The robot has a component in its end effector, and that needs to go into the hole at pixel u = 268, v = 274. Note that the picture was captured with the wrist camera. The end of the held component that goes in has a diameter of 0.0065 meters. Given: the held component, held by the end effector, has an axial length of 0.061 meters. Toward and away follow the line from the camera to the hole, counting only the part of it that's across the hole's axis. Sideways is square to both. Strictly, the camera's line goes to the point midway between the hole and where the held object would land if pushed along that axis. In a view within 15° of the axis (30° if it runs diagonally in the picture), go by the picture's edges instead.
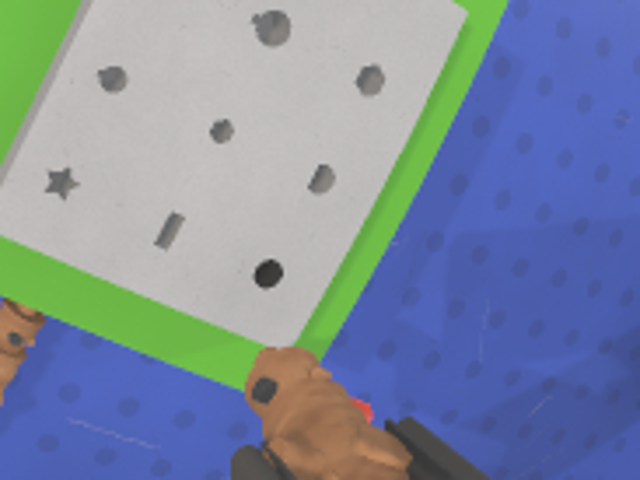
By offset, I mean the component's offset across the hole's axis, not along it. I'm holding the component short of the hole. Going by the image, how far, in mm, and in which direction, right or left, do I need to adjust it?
10.4 mm, right
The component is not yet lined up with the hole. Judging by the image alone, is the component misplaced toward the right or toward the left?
Toward the left
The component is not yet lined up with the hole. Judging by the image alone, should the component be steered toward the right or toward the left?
Toward the right
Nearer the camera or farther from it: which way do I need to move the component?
Nearer the camera.
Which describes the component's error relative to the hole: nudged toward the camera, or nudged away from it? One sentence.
It's nudged away from the camera.
